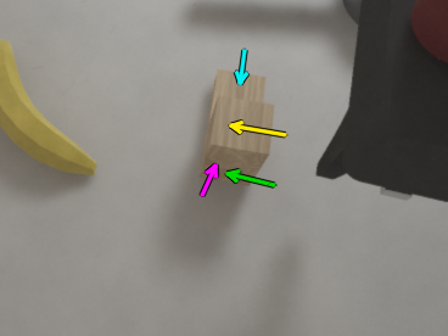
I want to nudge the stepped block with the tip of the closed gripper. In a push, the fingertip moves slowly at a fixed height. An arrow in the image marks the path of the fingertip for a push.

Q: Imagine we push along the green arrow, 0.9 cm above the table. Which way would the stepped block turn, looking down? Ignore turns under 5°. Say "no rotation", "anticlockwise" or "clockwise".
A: clockwise
